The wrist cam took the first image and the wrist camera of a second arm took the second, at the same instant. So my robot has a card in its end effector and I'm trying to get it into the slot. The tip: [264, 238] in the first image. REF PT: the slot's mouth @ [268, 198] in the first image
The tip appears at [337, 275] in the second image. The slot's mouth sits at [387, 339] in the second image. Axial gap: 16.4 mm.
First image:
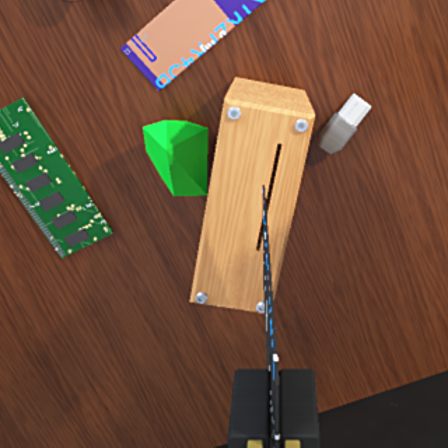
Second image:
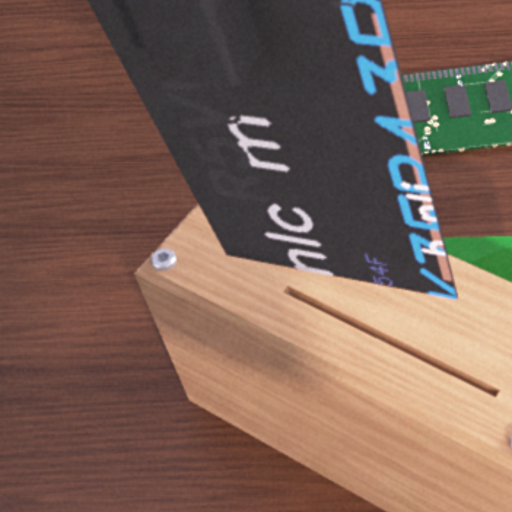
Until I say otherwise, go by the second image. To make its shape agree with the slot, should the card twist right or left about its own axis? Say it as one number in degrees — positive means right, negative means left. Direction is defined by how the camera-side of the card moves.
-11
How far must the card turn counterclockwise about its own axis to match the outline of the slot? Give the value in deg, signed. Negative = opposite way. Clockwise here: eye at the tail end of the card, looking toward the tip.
-11
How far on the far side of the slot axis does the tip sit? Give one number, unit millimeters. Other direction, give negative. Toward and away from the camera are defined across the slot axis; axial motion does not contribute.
7
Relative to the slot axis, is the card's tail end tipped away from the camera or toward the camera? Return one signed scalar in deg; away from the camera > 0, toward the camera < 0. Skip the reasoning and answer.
1
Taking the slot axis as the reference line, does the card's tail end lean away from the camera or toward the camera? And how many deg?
1 degree away
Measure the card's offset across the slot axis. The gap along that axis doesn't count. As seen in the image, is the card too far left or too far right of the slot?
Too far left
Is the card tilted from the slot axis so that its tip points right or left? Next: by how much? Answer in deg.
8 degrees right
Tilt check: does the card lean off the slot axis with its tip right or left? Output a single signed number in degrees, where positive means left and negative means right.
-8
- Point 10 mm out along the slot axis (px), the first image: [268, 208]
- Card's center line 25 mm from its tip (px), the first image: [266, 280]
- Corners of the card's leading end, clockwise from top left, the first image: [262, 187], [264, 187], [265, 284], [263, 284]
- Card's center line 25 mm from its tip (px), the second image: [306, 199]
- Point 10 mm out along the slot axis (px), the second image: [384, 313]
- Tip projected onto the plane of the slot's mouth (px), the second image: [344, 318]
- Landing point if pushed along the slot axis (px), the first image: [264, 220]
